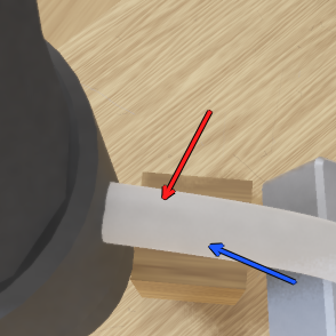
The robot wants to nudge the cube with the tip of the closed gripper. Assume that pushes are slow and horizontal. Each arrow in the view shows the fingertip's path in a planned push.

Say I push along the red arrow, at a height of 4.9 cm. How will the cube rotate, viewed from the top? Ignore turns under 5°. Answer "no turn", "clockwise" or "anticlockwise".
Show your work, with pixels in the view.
The push goes from (209, 112) to (164, 197).
In the view, it goes mostly down.
The center of mass is at (192, 244). Projected to the push's height, it's at (192, 233).
The push's line passes left of the center of mass.
Pushing down, left of the center of mass, turns it counterclockwise.
Answer: anticlockwise
